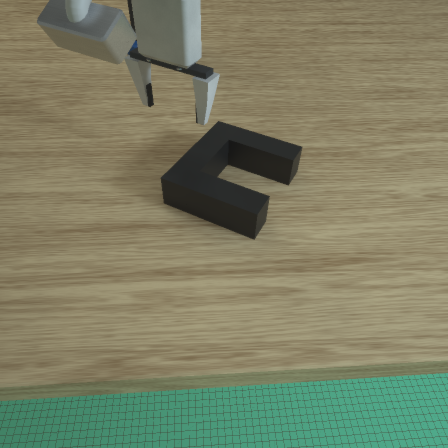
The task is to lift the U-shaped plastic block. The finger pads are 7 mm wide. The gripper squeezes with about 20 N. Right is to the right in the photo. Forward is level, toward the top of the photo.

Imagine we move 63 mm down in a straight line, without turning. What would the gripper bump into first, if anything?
The U-shaped plastic block
